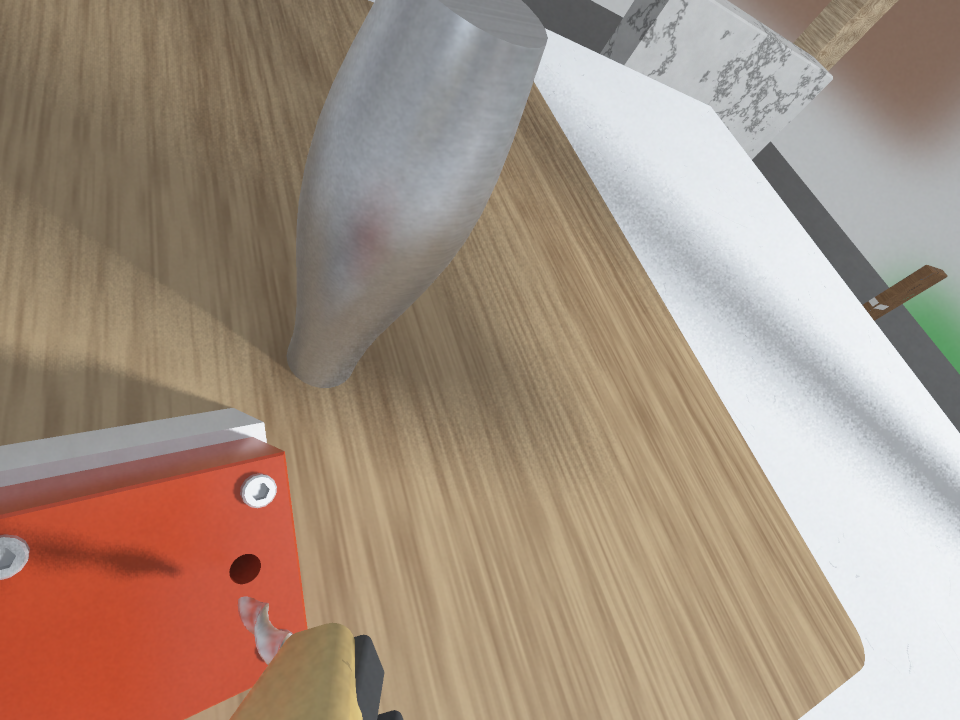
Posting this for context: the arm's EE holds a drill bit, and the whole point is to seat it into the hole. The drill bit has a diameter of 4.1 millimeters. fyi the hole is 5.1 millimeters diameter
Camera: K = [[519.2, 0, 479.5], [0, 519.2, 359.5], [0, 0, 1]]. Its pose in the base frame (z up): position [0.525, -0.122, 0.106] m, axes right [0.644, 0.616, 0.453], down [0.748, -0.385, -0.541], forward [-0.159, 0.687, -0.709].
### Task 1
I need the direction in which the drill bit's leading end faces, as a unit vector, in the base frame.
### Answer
[-0.51, 0.19, -0.84]

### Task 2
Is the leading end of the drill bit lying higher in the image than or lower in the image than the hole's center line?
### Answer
Lower

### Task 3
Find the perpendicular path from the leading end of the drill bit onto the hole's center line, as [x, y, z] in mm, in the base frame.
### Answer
[-0.1, 2.2, 0.5]

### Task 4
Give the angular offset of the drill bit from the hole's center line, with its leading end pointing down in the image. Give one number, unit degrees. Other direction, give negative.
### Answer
-0.2

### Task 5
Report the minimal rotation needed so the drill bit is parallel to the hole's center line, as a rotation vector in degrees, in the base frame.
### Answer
[-1, 0, 0]

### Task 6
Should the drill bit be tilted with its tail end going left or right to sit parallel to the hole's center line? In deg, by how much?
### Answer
Right, 0.6°

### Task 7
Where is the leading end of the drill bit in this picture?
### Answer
(250, 604)

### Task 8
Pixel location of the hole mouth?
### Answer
(245, 568)

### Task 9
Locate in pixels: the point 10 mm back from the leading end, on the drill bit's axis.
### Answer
(267, 631)

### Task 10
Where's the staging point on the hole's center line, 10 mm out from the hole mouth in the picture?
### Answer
(260, 589)

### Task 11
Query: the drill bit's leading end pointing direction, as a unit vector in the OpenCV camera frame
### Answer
[-0.59, 0.00, 0.80]

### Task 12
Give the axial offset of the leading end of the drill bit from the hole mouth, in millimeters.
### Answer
11.6 mm

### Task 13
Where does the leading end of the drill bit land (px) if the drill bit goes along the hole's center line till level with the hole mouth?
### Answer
(233, 578)

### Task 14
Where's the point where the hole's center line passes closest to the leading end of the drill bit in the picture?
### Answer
(263, 592)

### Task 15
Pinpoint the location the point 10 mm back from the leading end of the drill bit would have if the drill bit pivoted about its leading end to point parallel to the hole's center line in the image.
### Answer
(268, 631)
